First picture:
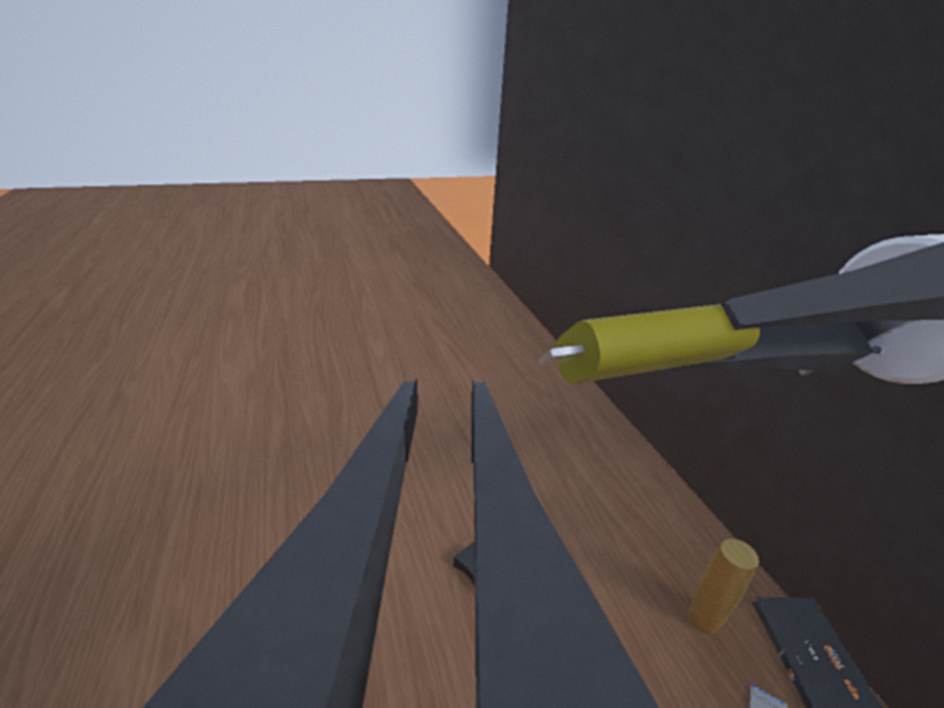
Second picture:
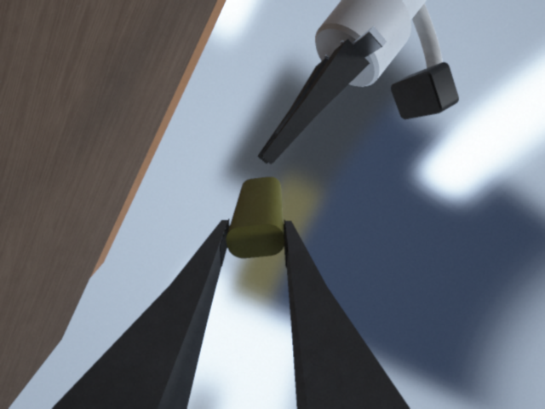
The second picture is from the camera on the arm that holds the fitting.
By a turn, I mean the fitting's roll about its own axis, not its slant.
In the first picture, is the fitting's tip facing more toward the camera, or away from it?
Toward
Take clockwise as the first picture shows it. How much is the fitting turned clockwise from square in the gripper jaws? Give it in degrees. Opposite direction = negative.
8
